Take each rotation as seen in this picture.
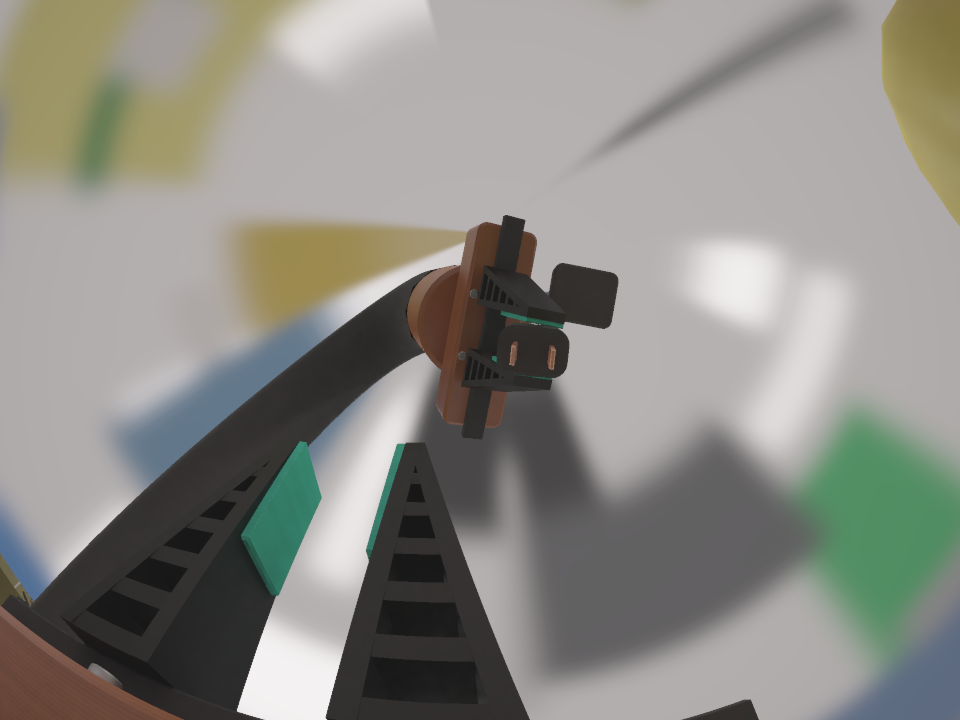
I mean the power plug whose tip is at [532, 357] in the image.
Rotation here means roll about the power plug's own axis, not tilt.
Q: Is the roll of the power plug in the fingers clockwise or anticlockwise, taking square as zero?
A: Anticlockwise
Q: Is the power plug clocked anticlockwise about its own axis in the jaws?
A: Yes
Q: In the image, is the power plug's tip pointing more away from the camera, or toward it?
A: Toward
